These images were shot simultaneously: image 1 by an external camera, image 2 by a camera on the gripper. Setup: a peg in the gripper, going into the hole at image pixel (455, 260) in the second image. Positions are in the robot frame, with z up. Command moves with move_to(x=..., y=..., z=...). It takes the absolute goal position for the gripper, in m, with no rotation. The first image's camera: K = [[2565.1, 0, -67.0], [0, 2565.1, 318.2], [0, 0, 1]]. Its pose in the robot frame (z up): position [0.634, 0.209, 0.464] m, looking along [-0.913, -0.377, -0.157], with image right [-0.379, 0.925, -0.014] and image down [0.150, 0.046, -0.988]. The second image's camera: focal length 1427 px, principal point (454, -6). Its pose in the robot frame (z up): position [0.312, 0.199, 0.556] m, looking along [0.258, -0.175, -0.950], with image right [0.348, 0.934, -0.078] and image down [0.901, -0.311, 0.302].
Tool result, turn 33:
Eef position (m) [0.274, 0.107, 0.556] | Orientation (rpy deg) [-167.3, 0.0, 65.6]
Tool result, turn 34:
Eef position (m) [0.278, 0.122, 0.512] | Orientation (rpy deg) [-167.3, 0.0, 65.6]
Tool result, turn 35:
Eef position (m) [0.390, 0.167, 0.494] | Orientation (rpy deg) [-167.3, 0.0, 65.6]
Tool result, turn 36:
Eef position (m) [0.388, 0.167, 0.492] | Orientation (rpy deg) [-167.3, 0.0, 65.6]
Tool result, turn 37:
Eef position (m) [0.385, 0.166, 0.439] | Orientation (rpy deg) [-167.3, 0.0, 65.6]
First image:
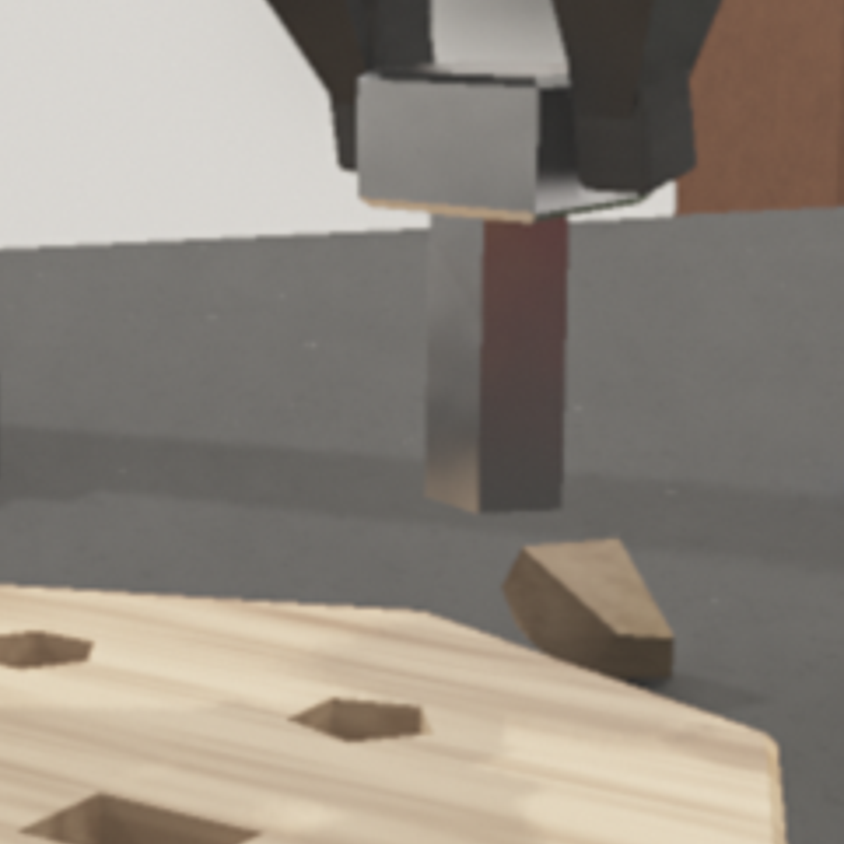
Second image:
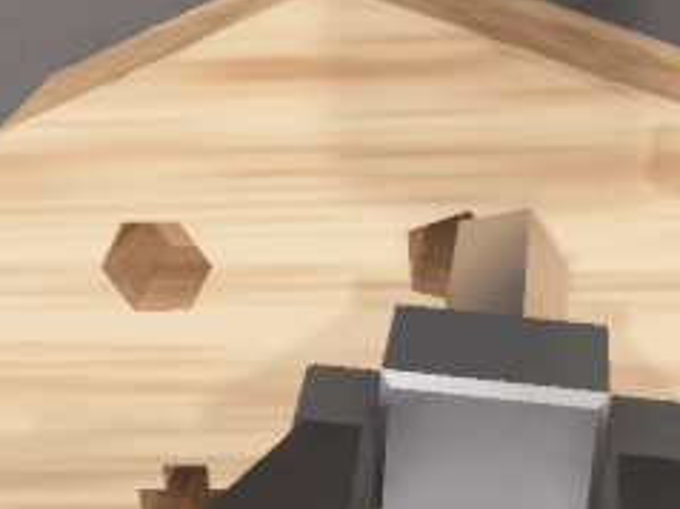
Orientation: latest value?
[-167.3, 0.0, 65.6]
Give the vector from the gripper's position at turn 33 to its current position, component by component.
[0.111, 0.059, -0.117]
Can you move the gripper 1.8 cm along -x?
move_to(x=0.367, y=0.166, z=0.439)
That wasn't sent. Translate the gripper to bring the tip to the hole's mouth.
move_to(x=0.393, y=0.155, z=0.418)
